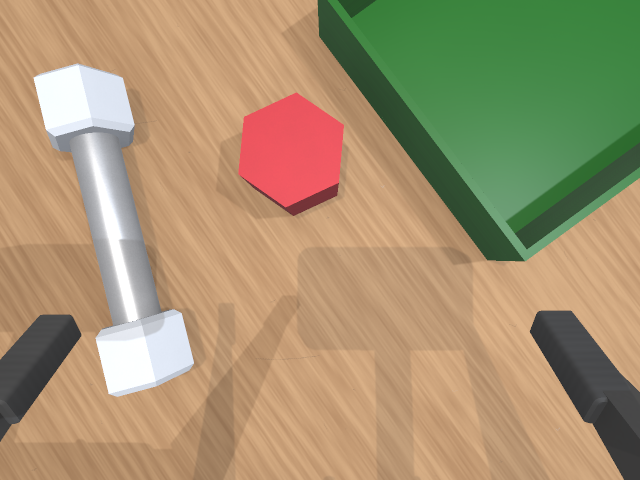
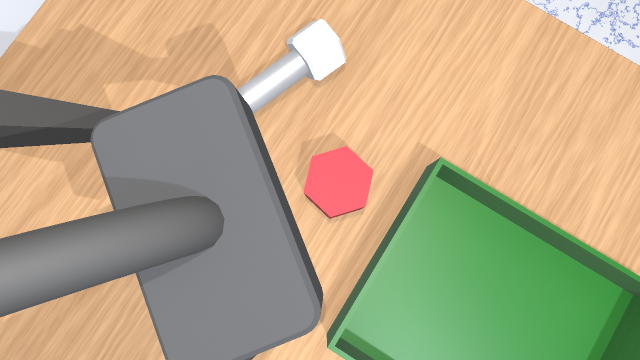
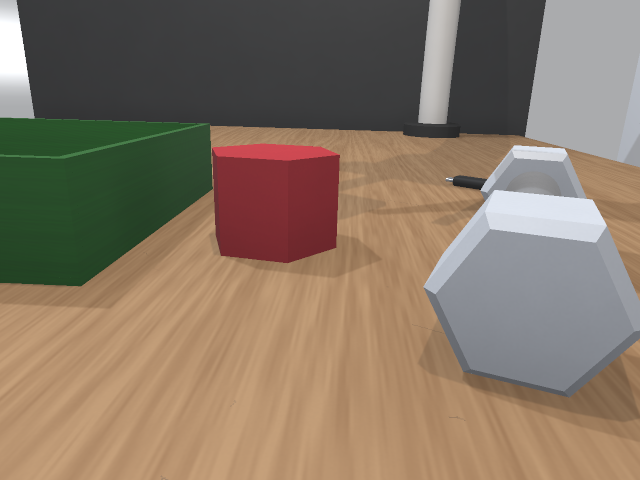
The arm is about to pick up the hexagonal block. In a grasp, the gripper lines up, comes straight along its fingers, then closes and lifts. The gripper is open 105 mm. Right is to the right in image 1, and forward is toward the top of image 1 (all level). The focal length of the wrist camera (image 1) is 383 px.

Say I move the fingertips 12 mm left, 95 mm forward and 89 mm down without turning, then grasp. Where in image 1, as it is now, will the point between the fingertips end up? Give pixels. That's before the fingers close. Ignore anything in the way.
[290, 88]

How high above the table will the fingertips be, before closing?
47 mm

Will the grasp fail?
Yes
